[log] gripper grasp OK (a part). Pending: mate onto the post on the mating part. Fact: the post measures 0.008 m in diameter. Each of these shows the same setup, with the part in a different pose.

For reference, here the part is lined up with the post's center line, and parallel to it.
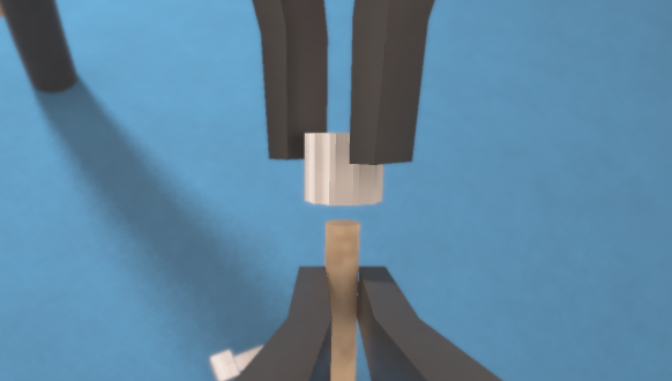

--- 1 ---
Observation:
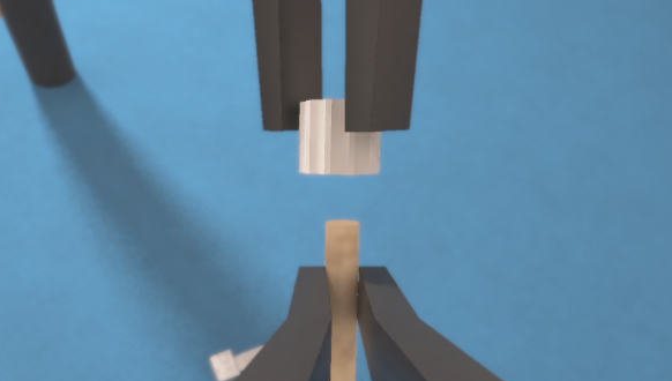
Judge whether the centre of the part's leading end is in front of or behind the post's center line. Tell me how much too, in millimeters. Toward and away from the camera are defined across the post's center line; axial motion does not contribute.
in front, 1 mm
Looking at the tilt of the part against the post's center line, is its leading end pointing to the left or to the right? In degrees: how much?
left, 1°
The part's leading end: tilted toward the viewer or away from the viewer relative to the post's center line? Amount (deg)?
toward, 2°
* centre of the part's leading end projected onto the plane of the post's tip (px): [337, 223]

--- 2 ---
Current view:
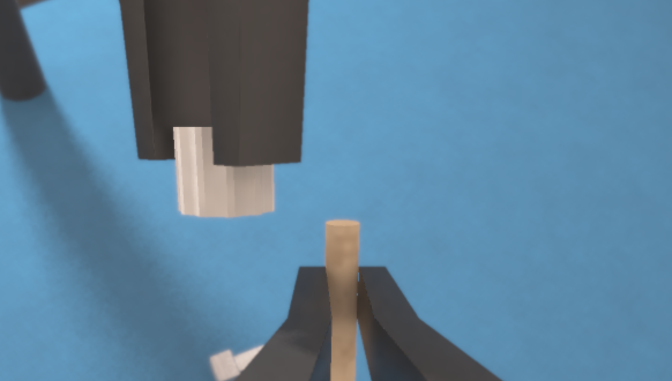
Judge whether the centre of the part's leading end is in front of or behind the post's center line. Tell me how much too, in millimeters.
in front, 21 mm
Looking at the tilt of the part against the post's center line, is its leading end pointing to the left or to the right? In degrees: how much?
0°
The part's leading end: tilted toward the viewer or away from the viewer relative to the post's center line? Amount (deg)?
0°
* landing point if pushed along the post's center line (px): [228, 243]

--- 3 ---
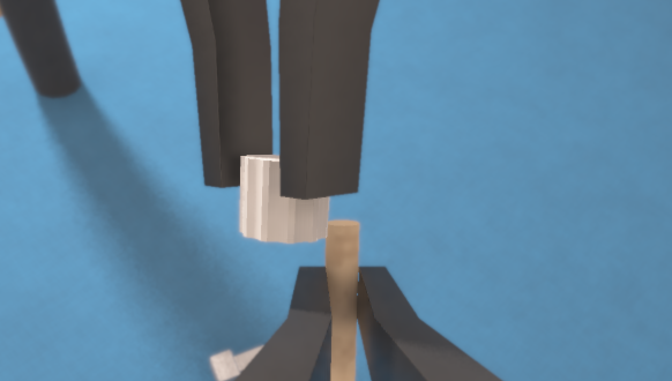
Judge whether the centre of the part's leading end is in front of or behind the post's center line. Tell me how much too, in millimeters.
in front, 15 mm
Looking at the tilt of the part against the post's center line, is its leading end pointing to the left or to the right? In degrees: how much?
left, 3°
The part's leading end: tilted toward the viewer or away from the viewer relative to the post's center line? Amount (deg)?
away, 1°
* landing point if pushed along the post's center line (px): [283, 236]

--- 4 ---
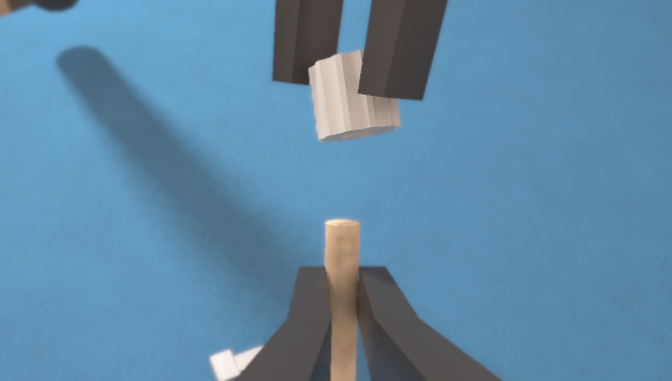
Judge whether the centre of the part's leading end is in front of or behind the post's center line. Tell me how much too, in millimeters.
in front, 3 mm
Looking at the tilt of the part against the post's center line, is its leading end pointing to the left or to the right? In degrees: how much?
right, 9°
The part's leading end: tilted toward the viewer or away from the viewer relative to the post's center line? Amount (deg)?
toward, 7°
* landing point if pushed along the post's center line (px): [356, 225]

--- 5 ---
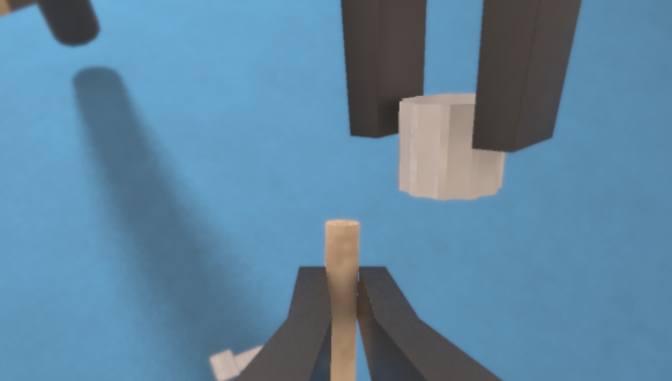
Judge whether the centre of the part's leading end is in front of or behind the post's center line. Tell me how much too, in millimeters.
in front, 22 mm
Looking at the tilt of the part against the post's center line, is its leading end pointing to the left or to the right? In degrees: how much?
right, 2°
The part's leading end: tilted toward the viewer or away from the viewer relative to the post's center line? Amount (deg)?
away, 9°
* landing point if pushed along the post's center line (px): [443, 246]

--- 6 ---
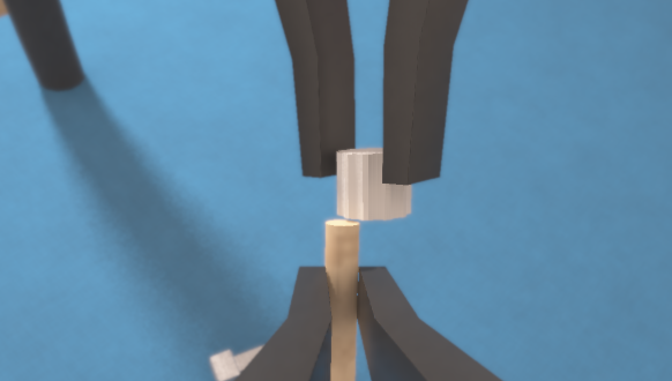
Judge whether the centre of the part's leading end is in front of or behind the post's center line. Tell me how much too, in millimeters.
behind, 7 mm
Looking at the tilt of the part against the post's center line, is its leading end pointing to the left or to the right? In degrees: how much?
right, 2°
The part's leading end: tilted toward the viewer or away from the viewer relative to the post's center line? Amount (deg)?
away, 2°
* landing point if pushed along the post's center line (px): [373, 218]

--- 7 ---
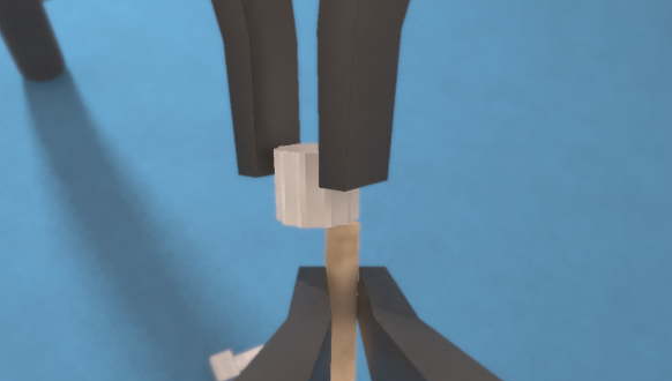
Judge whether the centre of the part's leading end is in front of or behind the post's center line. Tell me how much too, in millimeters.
in front, 7 mm
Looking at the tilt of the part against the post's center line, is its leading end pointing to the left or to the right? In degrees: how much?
right, 1°
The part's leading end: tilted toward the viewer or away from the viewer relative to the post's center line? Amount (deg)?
away, 5°
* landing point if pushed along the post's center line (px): [317, 228]
